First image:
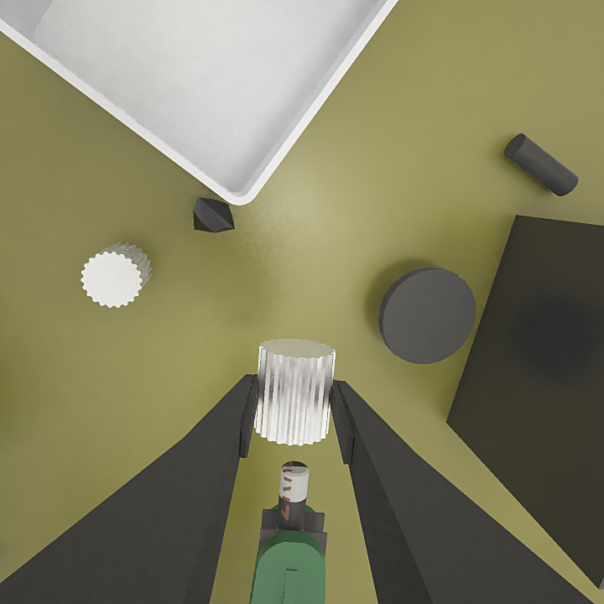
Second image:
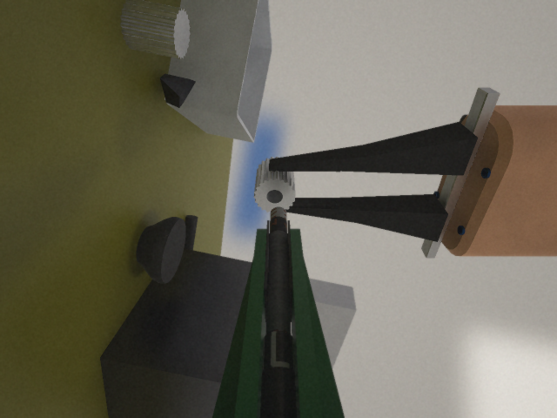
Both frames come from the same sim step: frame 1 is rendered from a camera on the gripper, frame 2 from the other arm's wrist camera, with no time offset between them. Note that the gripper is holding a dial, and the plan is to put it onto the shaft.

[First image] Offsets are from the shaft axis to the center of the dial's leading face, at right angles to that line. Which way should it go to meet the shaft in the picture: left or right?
Right
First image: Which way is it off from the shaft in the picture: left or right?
Left
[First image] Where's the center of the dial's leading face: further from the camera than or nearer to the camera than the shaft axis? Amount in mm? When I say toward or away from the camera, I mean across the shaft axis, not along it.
2 mm further
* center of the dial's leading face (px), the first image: (291, 427)
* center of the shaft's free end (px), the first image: (295, 467)
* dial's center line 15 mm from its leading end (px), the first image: (295, 377)
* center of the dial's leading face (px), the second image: (274, 196)
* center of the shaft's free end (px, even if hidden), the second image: (278, 212)
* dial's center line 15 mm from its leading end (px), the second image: (275, 181)
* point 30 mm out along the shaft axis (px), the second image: (278, 180)
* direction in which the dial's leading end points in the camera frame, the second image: [0.00, 0.59, -0.81]
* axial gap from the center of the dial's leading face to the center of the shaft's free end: 11 mm
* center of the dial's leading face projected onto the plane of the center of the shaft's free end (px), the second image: (274, 209)
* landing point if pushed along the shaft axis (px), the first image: (288, 463)
